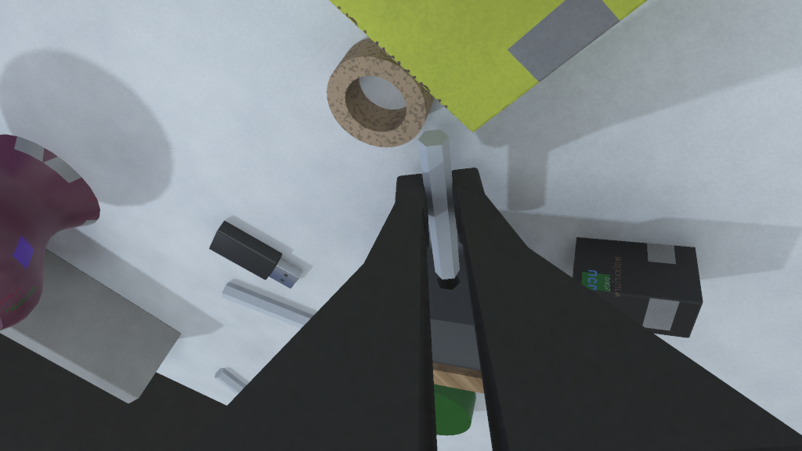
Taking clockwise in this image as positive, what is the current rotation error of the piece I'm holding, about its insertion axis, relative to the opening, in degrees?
-17°

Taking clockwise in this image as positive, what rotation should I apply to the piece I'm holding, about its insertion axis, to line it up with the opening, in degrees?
+17°

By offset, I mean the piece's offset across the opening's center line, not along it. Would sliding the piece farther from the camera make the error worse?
No
